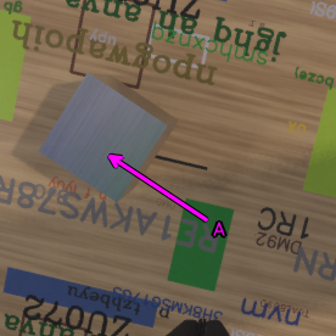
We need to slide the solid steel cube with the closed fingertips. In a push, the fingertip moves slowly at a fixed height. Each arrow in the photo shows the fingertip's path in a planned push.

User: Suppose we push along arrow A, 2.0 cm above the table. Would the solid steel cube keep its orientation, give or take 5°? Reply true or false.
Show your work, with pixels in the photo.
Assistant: The push goes from [206, 219] to [110, 156].
In the photo, it goes mostly left.
The center of mass is at [113, 134].
The push's line passes below the center of mass.
Pushing left, below the center of mass, turns it clockwise.
Answer: false
